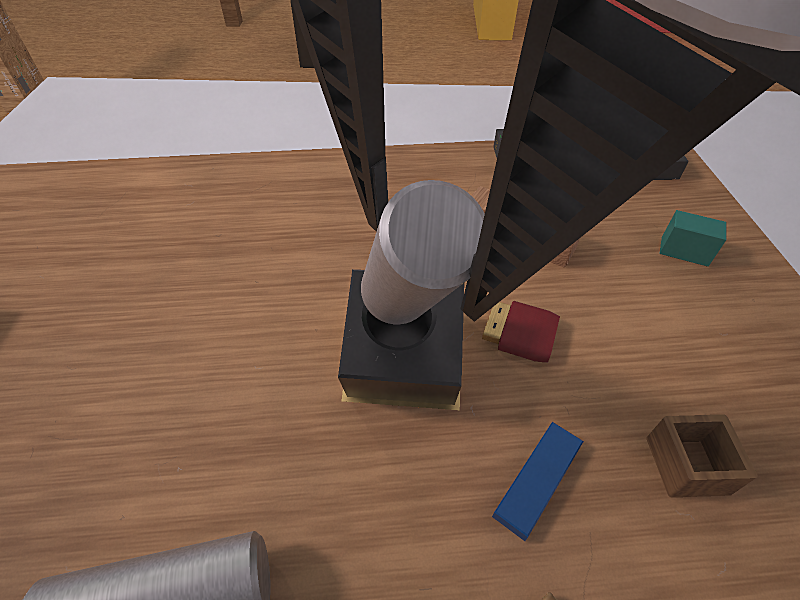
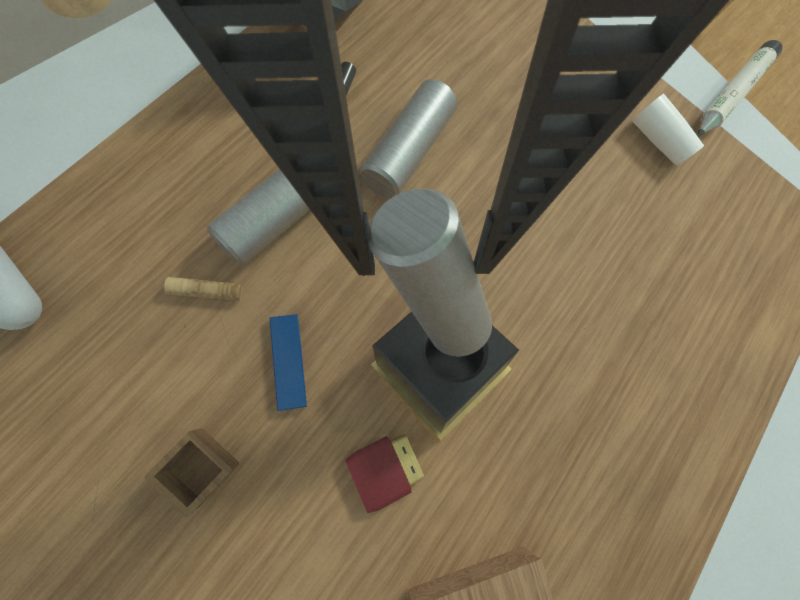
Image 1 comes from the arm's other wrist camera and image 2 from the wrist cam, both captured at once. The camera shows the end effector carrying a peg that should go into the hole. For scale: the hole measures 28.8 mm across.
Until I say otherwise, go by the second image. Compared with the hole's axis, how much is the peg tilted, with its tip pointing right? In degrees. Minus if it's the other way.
+17.2
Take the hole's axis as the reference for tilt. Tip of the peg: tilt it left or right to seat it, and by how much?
Left by 17.2°
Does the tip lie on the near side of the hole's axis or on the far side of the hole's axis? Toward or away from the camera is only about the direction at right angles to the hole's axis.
far side
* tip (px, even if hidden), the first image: (395, 289)
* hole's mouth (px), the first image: (399, 314)
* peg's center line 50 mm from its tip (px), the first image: (418, 258)
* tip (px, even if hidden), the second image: (460, 328)
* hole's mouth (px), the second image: (454, 349)
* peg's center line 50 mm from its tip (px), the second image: (432, 268)
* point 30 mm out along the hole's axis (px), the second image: (461, 327)
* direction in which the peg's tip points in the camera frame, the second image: [0.31, 0.45, 0.83]
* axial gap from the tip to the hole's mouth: 26.4 mm
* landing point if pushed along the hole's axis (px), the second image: (454, 347)
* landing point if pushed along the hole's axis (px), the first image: (397, 316)
